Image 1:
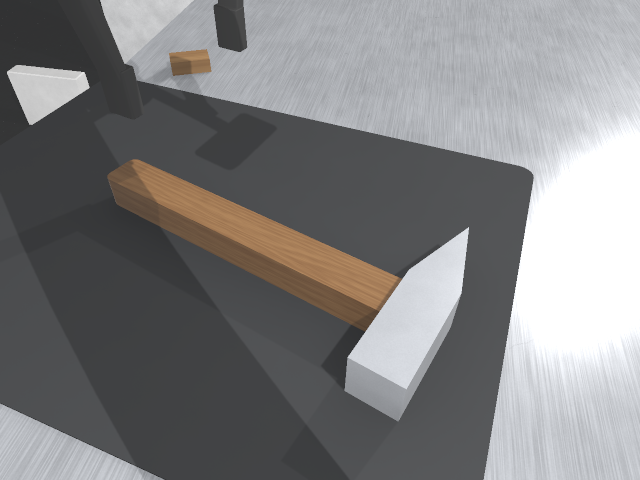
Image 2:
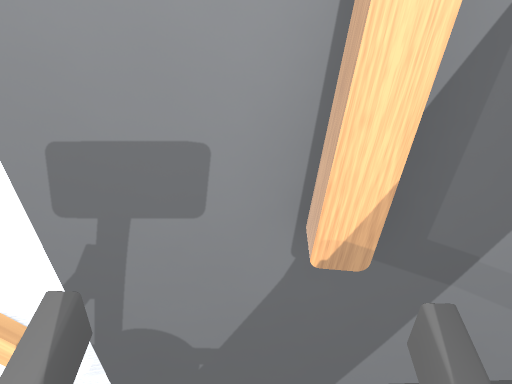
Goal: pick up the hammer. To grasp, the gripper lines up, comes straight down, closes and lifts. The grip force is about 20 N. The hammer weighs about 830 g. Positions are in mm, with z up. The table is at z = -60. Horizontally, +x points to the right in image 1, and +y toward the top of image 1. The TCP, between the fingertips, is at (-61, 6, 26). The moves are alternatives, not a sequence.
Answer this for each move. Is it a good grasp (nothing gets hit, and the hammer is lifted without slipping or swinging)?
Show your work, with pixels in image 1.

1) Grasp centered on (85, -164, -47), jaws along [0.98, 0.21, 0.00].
Open fingertips: (336, 377) and (511, 344)
Their height above the table: 13 mm
Way in: clear.
The fingers overlap it by 18 mm from their tips.
Width at the pads: 48 mm
Once gripped, the pads press on it about 15° from head-on.
Weight: about 830 g
Center of mass: (393, 311), 34 mm horizontally from the middle of where it's gripped
That's more twist than the pads can resist.
Answer: No

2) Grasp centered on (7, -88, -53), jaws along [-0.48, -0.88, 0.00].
Open fingertips: (240, 316) and (320, 218)
Their height above the table: 7 mm
Way in: clear.
The fingers overlap it by 17 mm from their tips.
Width at the pads: 29 mm
Once gripped, the pads press on it head-on.
Weight: about 830 g
Center of mass: (393, 311), 79 mm horizontally from the middle of where it's gripped
That's more twist than the pads can resist.
Answer: No
